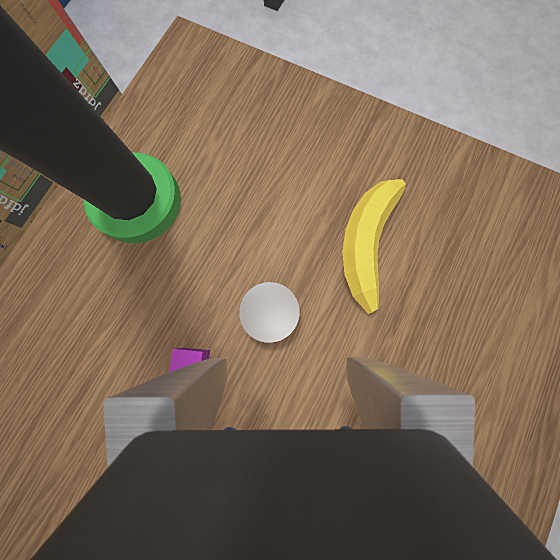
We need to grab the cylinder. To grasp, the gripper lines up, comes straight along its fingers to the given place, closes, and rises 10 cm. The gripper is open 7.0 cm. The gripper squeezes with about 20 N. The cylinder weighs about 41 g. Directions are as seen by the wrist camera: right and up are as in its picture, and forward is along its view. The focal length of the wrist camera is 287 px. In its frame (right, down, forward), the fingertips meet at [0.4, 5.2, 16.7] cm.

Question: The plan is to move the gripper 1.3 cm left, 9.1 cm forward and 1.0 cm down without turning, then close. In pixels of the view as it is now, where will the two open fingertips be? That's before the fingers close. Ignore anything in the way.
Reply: [231, 349] and [308, 348]

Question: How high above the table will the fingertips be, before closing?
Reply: 0.8 cm

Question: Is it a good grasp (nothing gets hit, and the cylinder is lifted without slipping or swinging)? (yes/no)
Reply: no

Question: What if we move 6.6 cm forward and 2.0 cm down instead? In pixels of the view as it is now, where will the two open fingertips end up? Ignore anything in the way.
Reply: [241, 368] and [327, 367]

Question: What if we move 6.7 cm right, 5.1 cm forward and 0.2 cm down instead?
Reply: [326, 351] and [419, 350]

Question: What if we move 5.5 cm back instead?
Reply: [201, 412] and [379, 410]

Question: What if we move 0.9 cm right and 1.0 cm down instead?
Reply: [242, 385] and [361, 384]

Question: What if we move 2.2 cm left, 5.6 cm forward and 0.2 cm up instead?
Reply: [212, 344] and [302, 343]

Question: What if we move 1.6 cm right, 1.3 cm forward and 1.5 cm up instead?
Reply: [255, 339] and [367, 337]

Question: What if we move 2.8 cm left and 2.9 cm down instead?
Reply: [178, 417] and [298, 417]

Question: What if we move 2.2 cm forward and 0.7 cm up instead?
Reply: [232, 347] and [339, 346]
